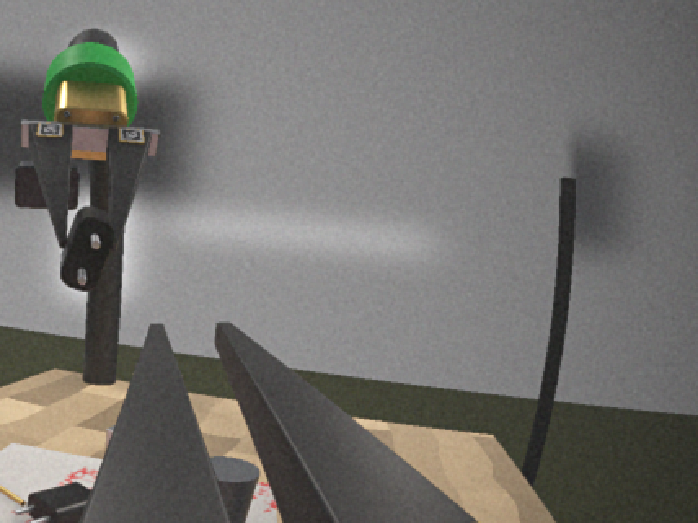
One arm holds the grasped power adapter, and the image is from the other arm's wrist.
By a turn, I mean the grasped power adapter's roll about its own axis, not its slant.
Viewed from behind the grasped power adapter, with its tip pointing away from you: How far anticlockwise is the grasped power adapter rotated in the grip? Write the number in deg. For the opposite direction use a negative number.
+16
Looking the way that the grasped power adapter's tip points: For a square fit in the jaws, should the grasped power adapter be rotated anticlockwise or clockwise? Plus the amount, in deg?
Clockwise, 16°
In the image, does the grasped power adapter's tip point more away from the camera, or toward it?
Toward
